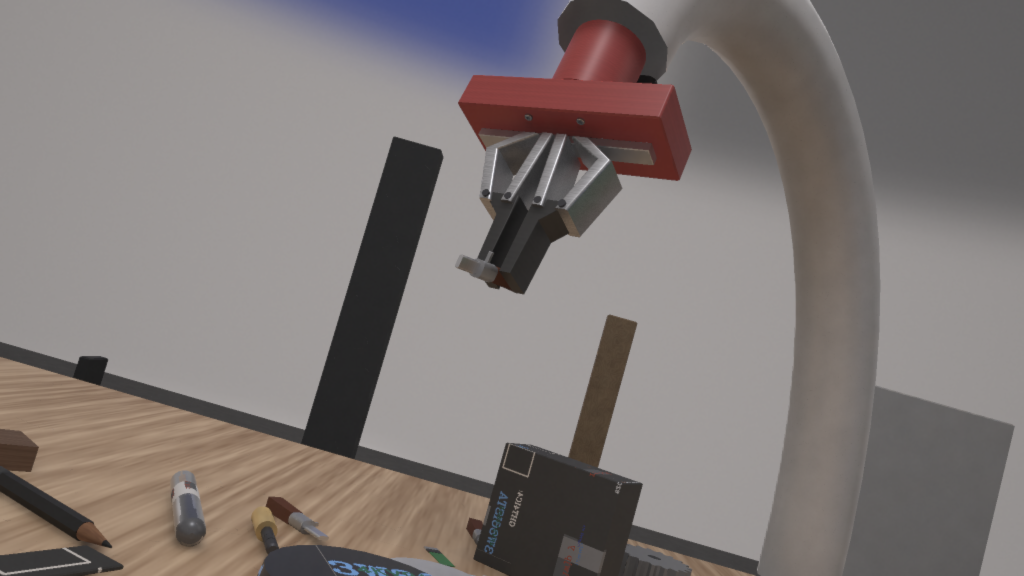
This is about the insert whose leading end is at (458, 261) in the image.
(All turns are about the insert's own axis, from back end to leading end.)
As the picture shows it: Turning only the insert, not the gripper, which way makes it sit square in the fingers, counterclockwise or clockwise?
counterclockwise

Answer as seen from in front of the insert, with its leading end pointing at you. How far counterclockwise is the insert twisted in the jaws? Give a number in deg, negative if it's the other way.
-13

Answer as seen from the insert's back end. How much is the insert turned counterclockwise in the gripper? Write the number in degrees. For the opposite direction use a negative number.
+13

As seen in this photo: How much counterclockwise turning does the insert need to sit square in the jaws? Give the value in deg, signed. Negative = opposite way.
+13
